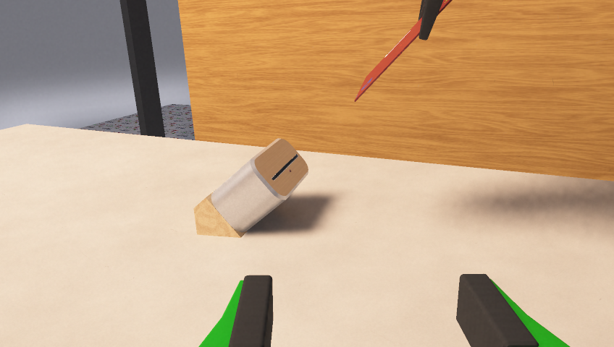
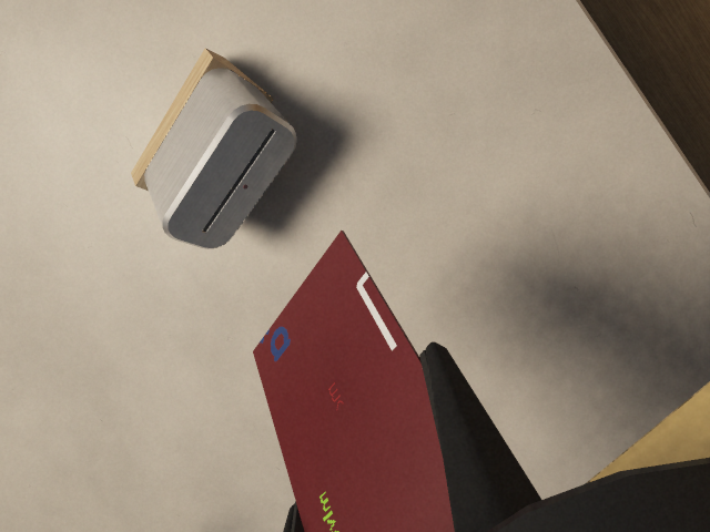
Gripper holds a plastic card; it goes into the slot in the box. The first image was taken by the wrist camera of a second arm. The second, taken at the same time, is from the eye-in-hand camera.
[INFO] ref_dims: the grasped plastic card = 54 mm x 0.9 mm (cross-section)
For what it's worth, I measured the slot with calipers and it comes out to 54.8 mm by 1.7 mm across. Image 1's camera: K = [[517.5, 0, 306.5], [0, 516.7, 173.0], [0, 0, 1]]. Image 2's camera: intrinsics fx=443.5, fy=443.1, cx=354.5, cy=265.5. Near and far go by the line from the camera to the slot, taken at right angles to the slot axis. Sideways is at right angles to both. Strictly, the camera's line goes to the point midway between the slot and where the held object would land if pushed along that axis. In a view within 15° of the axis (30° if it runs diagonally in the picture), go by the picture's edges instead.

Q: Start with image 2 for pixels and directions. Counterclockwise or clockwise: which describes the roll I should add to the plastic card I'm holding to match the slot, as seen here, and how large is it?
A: Clockwise, 6°.

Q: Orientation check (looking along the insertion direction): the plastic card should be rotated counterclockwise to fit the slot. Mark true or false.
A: False

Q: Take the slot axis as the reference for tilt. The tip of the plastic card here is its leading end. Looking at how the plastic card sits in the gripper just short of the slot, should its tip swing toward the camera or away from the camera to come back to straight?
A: Its tip should swing 4° toward the camera.

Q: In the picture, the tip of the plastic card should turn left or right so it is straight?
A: left

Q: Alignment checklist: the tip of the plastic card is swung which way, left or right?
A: right

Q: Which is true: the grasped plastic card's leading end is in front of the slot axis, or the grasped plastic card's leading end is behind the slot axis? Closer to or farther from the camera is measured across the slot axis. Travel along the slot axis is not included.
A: in front

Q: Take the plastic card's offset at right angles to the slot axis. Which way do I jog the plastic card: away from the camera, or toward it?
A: away
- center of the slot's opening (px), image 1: [286, 166]
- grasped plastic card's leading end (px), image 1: [361, 88]
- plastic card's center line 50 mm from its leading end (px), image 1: [419, 26]
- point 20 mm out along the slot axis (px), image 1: [307, 148]
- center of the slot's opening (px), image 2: [237, 183]
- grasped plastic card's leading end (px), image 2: [294, 295]
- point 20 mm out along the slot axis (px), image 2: [253, 209]
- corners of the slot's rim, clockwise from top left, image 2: [271, 130], [274, 132], [206, 231], [203, 230]
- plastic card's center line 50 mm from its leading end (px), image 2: [354, 439]
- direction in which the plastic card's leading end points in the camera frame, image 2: [-0.38, -0.65, 0.66]
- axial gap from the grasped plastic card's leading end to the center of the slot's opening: 73 mm
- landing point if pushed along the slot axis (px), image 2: [223, 176]
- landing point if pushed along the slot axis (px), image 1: [279, 158]
